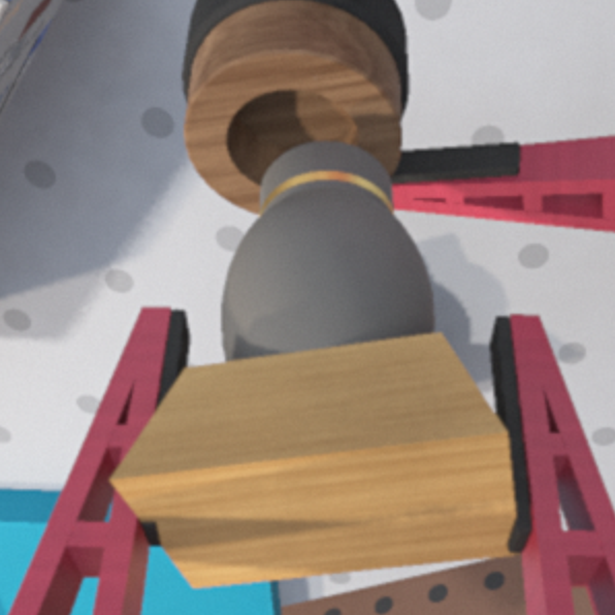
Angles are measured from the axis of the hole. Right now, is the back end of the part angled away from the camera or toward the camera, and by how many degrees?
Toward the camera, 2 degrees

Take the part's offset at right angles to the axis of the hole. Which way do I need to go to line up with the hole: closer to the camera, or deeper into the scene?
Closer to the camera.

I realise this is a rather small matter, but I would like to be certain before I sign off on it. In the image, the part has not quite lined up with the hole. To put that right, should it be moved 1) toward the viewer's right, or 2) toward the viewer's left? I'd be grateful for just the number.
2

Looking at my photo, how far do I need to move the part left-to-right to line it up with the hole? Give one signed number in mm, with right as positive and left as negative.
-5.1 mm

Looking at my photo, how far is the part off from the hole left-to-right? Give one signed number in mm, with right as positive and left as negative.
+5.1 mm
